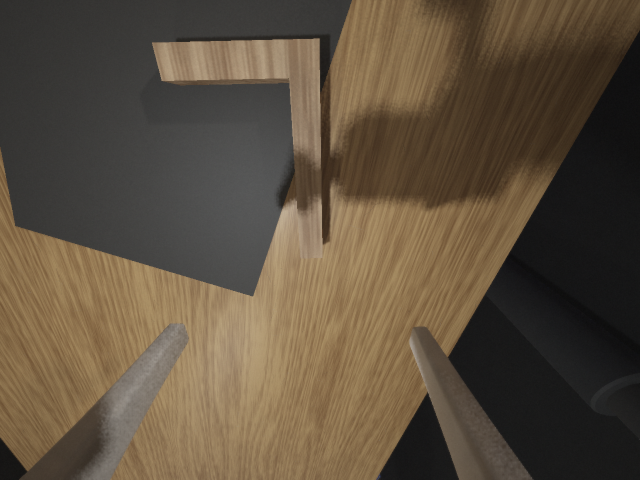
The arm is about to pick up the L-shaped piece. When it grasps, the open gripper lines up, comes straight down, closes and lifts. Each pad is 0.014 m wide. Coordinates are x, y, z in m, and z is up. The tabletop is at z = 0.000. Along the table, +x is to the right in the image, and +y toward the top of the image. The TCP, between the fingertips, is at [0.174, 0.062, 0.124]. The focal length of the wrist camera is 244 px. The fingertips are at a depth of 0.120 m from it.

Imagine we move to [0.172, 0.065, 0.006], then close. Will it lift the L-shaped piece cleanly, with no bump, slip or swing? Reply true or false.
true

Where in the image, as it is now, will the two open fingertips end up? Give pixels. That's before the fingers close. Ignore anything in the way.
[247, 228] and [366, 230]
